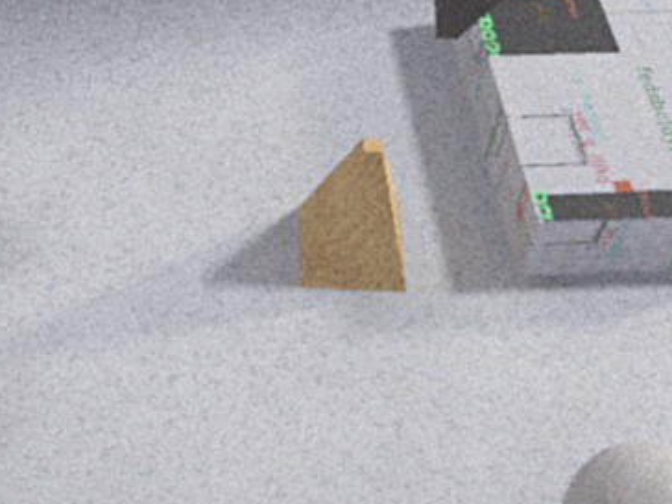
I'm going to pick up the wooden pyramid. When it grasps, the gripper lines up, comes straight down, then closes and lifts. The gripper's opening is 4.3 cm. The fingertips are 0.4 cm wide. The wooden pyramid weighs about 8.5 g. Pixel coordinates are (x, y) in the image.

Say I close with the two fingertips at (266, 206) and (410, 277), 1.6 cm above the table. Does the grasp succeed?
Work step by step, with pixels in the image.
Way in: clear.
The fingers overlap it by 0.8 cm from their tips.
They meet a corner or a slope.
That's too steep for friction to hold.
Answer: No.
